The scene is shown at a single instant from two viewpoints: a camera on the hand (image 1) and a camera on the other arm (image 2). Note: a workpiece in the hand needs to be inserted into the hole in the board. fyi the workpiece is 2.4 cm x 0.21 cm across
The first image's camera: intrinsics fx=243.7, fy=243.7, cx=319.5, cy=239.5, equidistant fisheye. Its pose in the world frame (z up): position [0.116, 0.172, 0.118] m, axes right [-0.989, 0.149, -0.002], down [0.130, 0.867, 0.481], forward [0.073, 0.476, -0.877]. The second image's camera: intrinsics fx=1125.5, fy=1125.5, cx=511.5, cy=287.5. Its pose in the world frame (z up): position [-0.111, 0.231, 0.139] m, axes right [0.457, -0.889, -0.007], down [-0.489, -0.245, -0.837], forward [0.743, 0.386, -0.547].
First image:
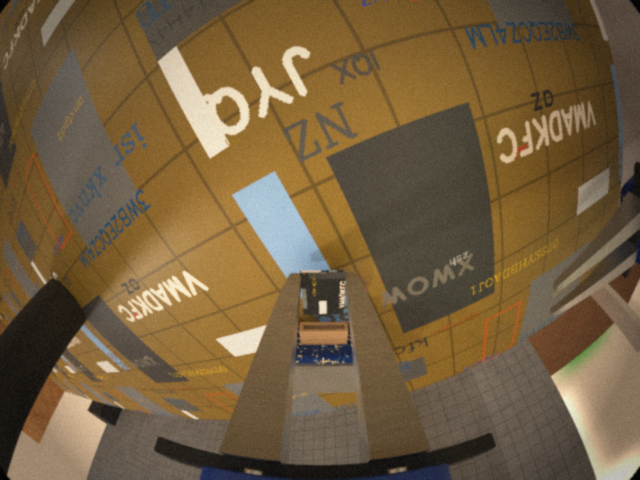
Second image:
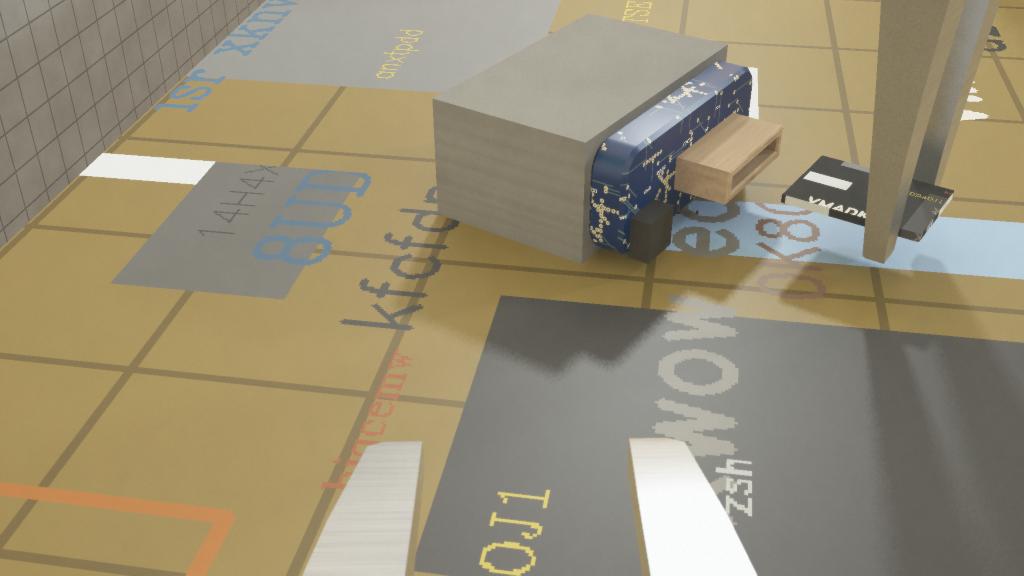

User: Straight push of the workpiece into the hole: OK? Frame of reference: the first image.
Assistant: Yes. It's lined up and straight, so guide it straight in.

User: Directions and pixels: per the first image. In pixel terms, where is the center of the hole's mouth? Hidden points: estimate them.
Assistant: [323, 326]

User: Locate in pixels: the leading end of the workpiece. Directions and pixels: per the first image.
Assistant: [323, 313]

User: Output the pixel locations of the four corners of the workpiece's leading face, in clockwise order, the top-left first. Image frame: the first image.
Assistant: [303, 312], [343, 312], [343, 314], [303, 315]

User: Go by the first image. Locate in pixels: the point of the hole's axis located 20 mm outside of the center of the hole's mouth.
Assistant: [323, 304]

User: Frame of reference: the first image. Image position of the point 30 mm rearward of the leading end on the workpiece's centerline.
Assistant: [322, 274]

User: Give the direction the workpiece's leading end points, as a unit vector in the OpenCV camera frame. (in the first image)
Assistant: [0.02, 0.88, 0.48]

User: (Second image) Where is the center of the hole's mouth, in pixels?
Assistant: [755, 164]

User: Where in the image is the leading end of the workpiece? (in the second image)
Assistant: [801, 177]

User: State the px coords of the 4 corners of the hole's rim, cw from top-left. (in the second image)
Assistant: [733, 177], [778, 137], [776, 151], [731, 192]

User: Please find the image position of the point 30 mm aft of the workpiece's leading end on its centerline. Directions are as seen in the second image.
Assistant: [928, 213]

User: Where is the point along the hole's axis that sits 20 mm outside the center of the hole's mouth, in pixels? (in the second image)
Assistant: [835, 186]

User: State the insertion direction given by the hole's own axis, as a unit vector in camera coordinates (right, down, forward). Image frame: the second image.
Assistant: [-0.82, -0.31, 0.48]

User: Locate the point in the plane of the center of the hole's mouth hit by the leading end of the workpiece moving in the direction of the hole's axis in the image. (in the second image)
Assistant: [755, 165]

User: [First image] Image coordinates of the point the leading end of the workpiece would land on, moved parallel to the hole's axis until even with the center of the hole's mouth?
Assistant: [323, 326]
